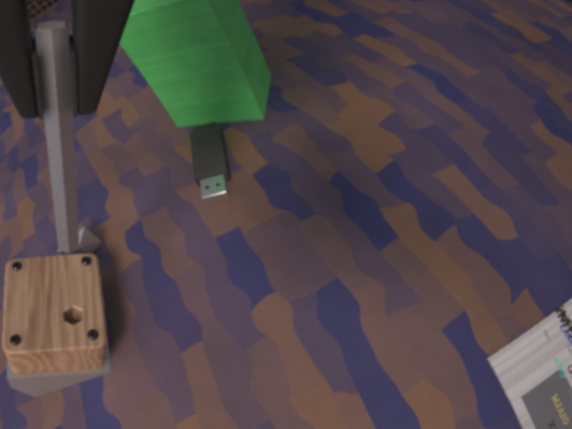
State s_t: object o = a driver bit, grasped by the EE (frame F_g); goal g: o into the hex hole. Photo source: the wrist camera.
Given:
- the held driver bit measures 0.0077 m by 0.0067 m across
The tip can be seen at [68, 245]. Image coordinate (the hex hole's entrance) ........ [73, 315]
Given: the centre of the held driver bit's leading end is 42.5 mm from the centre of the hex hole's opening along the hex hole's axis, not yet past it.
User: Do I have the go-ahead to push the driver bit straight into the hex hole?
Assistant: Yes. It's lined up and straight, so slide it straight in.
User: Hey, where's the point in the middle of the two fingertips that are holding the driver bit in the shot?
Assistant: [57, 107]
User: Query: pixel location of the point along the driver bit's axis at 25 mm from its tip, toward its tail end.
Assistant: [64, 187]
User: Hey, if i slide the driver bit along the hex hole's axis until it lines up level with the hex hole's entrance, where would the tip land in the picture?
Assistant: [73, 315]
